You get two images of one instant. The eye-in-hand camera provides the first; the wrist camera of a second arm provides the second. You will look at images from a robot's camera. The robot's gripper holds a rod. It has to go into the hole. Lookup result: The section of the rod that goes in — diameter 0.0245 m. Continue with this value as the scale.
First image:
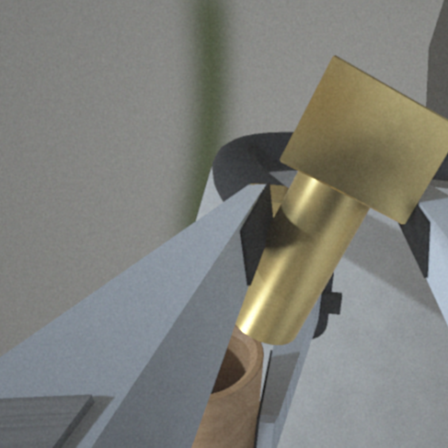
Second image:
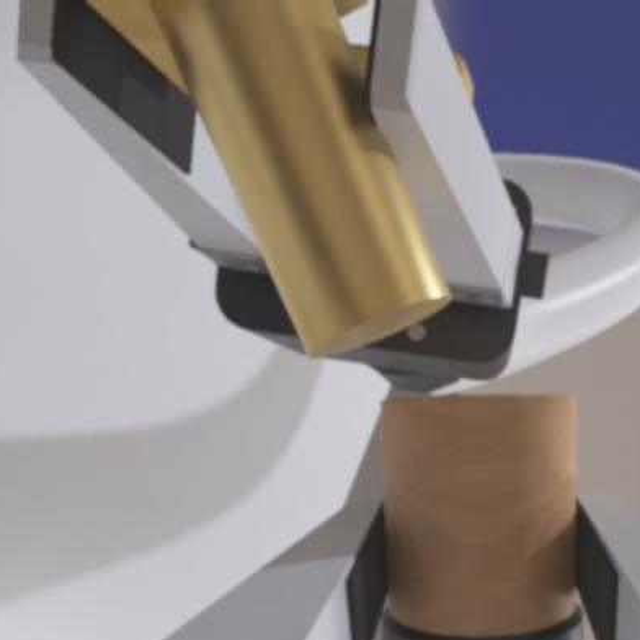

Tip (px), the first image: (264, 316)
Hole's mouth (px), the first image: (210, 355)
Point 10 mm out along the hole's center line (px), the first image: (211, 328)
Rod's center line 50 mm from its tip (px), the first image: (337, 183)
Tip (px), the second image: (380, 328)
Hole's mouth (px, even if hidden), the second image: (477, 398)
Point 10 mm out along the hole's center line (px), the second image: (476, 338)
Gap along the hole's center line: 11.2 mm
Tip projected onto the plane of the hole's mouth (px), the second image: (383, 399)
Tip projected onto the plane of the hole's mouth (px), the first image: (262, 344)
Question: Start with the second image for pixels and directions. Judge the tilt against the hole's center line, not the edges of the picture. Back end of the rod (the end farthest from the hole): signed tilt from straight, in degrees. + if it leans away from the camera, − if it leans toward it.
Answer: -2°
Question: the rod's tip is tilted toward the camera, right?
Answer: no
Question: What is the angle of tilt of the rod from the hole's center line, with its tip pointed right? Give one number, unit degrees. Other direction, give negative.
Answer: 21
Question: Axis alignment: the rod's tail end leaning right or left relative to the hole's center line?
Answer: Left
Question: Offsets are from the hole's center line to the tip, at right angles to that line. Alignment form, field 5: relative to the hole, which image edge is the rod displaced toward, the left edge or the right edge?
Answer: Left edge
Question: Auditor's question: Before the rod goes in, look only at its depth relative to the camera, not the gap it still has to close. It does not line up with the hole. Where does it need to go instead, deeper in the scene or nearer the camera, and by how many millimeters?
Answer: Deeper in the scene, 5.2 mm
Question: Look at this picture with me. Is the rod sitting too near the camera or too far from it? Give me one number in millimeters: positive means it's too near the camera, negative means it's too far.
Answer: +5.2 mm
